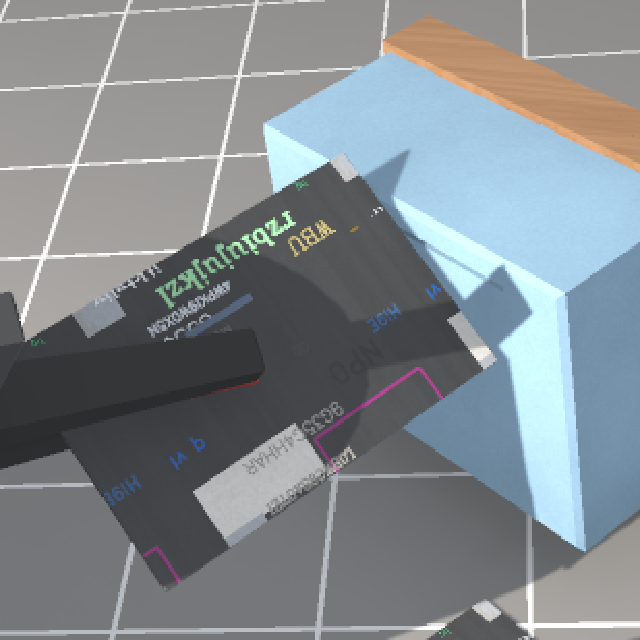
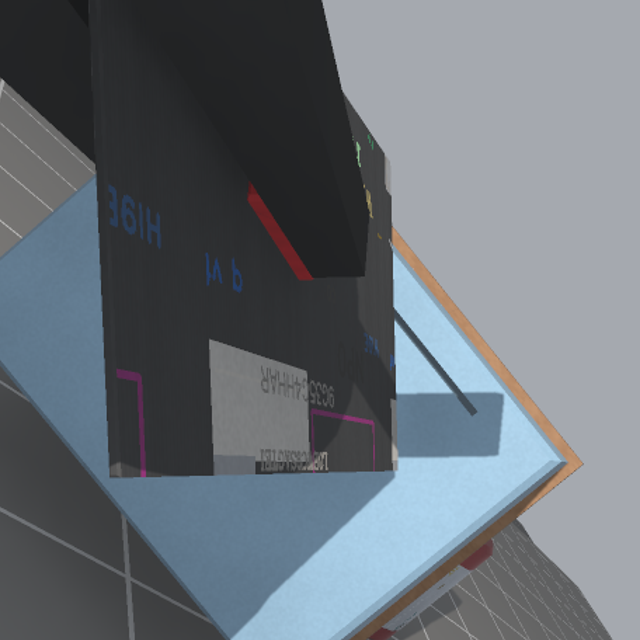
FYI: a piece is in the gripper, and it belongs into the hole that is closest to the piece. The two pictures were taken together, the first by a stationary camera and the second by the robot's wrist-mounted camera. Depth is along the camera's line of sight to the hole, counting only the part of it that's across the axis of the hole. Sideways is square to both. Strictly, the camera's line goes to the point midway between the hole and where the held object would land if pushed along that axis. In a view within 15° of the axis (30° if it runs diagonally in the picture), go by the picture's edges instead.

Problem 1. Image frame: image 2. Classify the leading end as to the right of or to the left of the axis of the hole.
Right

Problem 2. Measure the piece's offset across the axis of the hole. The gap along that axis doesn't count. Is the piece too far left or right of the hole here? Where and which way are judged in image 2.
right

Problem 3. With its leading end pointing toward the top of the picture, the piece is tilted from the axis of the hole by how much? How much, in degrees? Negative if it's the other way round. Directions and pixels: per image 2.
0

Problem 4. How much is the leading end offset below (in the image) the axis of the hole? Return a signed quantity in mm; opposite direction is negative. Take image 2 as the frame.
4

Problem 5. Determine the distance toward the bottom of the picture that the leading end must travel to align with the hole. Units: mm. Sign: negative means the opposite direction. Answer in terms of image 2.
-4

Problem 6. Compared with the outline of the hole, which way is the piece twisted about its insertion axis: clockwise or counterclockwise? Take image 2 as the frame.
It's twisted clockwise.

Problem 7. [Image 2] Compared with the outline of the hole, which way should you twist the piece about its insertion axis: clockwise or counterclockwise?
Twist it counterclockwise.
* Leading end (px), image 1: (418, 255)
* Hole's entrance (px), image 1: (411, 236)
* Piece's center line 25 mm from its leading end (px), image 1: (329, 312)
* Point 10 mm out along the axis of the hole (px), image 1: (377, 258)
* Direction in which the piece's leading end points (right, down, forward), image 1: [0.77, -0.41, 0.49]
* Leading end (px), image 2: (392, 318)
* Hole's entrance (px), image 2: (380, 296)
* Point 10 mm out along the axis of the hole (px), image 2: (364, 284)
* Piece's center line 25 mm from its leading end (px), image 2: (349, 287)
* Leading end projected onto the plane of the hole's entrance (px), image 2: (396, 321)
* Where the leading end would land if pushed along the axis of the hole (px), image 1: (429, 248)
